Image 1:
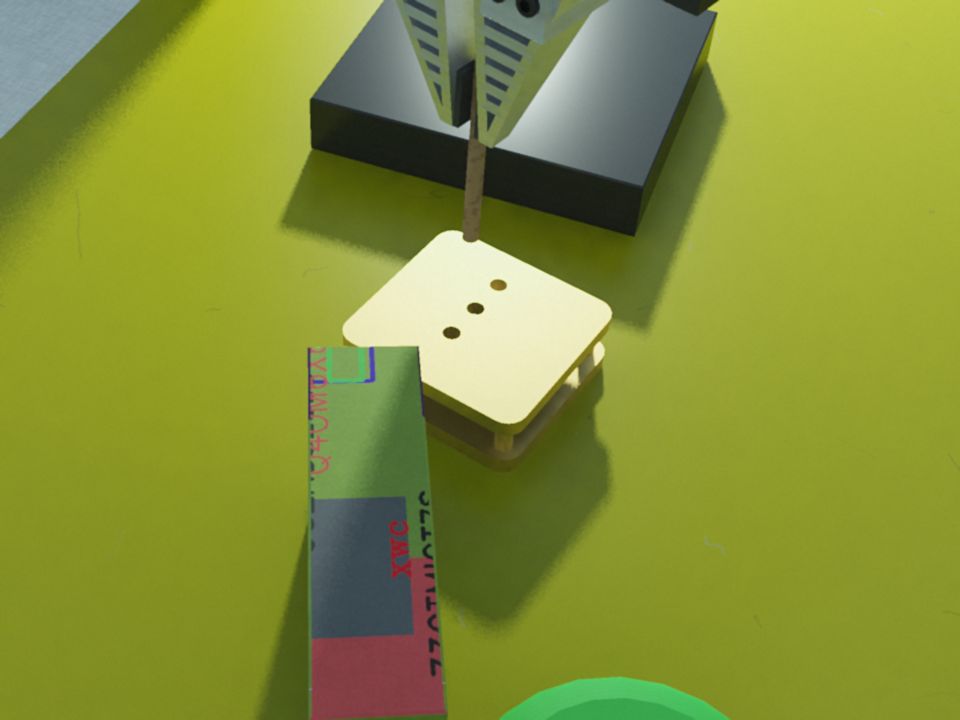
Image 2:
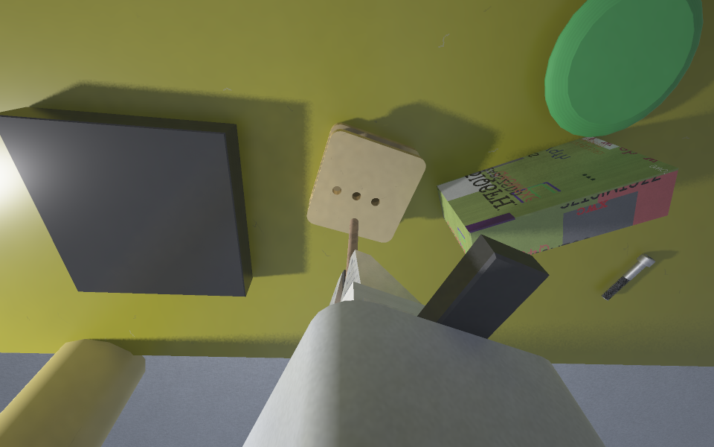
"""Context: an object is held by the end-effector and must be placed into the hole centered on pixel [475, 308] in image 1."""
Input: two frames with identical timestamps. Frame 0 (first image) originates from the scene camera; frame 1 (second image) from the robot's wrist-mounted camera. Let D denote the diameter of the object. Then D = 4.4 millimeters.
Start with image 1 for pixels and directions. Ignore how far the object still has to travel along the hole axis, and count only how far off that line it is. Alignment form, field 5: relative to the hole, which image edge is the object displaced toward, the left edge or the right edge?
Left edge
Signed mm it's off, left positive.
3.0 mm
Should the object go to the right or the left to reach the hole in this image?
The right
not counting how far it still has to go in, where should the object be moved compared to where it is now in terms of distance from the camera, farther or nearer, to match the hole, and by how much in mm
nearer, 2.9 mm
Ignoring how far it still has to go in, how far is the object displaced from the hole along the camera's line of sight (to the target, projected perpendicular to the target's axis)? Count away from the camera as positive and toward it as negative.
+2.9 mm
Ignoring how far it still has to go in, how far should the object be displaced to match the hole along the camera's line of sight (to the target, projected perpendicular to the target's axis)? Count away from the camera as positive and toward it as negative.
-2.9 mm
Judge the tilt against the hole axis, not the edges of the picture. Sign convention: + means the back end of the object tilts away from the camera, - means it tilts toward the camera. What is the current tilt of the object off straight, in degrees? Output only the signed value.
+4
